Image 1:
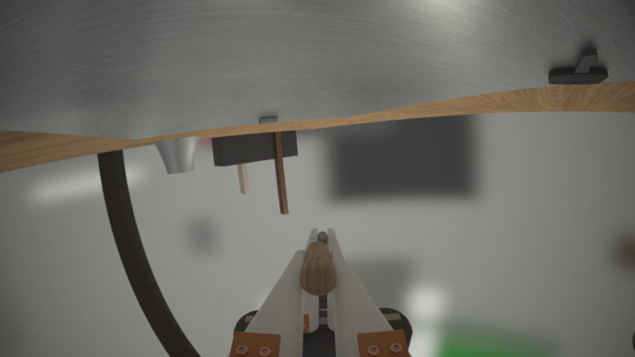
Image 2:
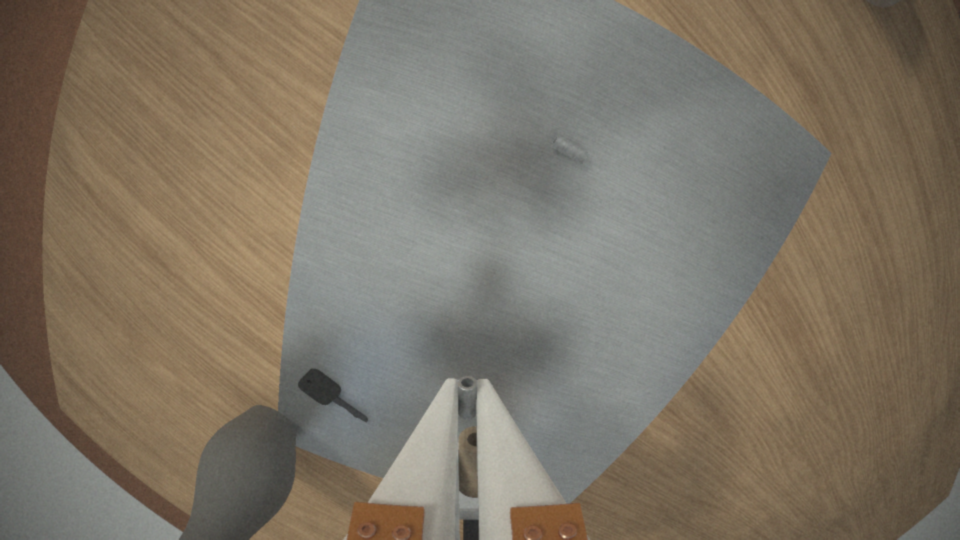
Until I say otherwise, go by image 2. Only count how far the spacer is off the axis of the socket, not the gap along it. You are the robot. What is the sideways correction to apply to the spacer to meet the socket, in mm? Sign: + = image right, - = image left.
+3.4 mm
